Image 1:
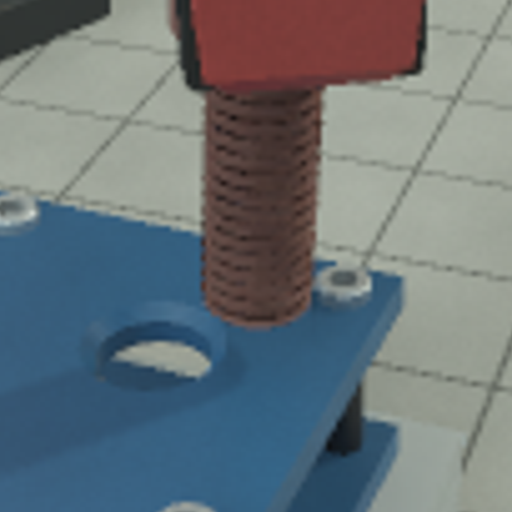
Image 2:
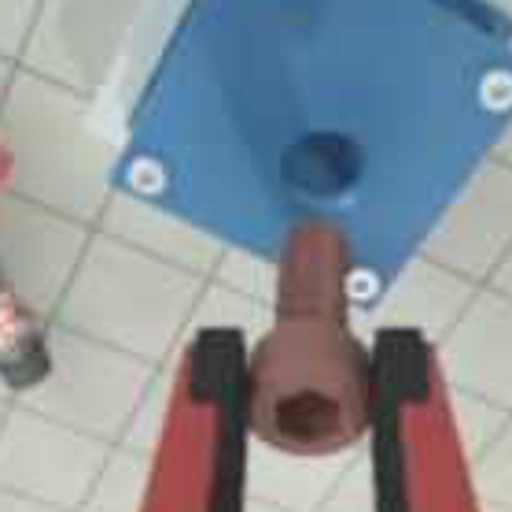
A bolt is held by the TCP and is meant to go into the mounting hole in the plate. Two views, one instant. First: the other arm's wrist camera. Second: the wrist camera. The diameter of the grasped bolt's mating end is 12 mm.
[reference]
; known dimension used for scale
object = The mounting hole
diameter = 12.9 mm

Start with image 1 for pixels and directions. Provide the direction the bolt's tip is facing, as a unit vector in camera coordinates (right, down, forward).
[-0.08, 0.79, 0.61]

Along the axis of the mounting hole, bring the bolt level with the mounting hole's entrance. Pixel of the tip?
(258, 347)

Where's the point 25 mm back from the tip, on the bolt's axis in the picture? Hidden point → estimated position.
(264, 92)

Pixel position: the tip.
(256, 298)

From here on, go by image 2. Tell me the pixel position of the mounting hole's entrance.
(328, 169)

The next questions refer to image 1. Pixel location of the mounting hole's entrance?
(153, 344)

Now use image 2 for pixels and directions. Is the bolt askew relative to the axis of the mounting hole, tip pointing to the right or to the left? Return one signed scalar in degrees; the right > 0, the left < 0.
1

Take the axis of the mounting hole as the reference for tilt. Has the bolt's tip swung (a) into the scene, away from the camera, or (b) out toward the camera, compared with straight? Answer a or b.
b

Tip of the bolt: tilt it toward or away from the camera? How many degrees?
Away, 3°

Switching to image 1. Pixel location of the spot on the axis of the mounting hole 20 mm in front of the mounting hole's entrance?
(139, 188)

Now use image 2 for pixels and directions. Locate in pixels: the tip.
(313, 246)

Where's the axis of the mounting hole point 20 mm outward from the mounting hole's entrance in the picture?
(330, 227)

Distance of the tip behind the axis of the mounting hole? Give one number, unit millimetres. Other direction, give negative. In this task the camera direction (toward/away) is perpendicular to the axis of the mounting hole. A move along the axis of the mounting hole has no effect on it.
11.3

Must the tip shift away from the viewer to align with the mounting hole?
No

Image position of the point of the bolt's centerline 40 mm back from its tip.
(309, 402)

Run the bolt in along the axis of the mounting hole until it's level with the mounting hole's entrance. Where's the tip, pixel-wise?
(313, 226)
